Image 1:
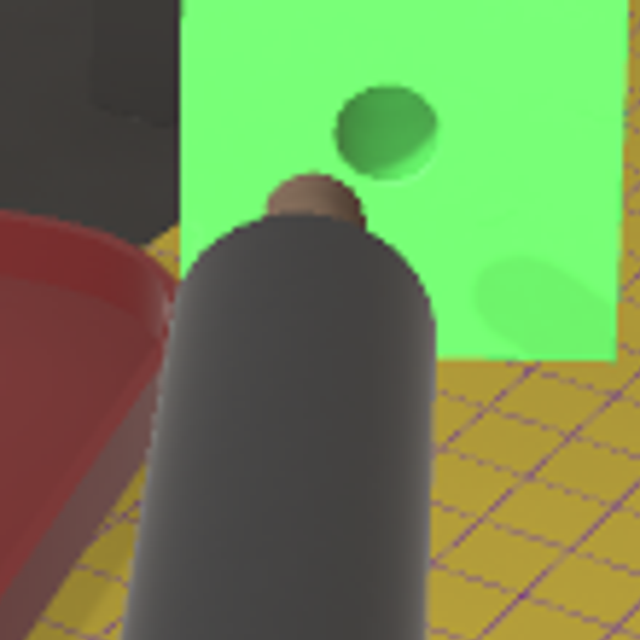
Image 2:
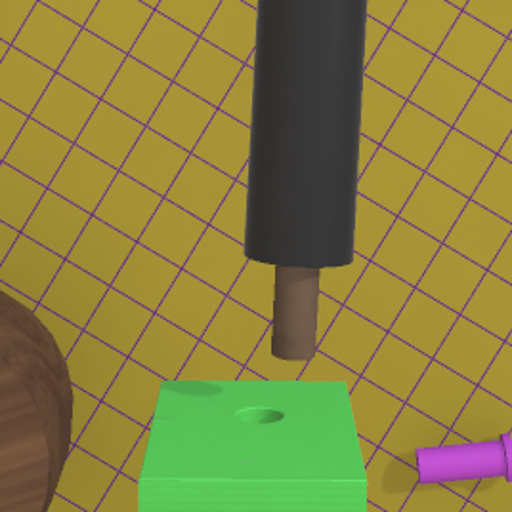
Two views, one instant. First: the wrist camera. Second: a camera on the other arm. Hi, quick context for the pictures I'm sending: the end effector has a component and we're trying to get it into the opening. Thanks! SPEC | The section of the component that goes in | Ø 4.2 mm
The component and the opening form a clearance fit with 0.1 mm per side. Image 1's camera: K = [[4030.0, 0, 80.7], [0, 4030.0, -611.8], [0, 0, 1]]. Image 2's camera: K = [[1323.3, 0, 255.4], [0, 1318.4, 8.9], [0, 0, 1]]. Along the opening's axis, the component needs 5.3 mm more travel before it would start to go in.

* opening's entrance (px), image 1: (388, 135)
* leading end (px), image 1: (314, 216)
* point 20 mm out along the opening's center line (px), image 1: (398, 372)
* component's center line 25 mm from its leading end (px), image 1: (281, 560)
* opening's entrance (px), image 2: (259, 414)
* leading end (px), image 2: (292, 355)
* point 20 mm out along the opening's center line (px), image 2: (261, 202)
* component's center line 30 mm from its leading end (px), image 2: (310, 38)
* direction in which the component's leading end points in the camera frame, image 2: [-0.05, 1.00, 0.00]
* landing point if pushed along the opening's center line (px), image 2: (292, 411)
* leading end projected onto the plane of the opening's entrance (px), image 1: (314, 157)

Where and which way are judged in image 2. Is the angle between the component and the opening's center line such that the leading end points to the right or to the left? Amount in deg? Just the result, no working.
left, 3°

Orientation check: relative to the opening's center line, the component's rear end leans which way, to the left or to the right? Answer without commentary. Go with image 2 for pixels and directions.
right

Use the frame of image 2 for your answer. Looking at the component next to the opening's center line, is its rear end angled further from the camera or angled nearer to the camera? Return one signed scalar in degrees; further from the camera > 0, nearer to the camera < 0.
1

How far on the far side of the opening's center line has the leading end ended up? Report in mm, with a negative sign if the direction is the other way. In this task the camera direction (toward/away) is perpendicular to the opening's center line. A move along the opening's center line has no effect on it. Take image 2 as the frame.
1.2
